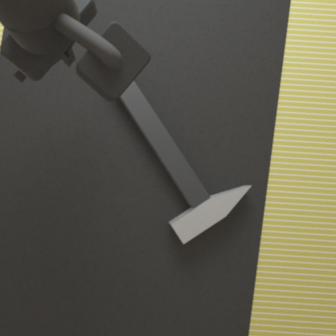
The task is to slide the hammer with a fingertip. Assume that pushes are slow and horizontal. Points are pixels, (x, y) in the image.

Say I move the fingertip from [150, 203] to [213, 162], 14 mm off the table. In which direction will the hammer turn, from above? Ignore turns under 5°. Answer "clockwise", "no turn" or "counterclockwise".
clockwise
